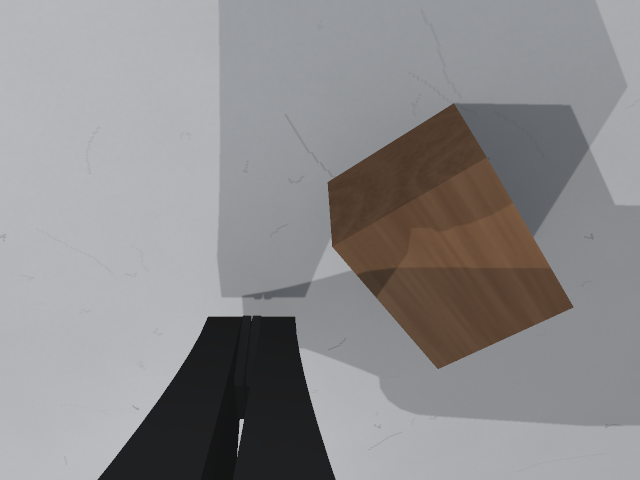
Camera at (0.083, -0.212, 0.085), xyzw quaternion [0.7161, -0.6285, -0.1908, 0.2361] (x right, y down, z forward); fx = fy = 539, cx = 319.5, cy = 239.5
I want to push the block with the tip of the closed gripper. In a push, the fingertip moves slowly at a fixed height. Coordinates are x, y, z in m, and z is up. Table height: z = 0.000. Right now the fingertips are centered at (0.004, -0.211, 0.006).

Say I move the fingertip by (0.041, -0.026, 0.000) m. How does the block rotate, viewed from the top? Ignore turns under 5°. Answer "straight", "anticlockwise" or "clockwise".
clockwise
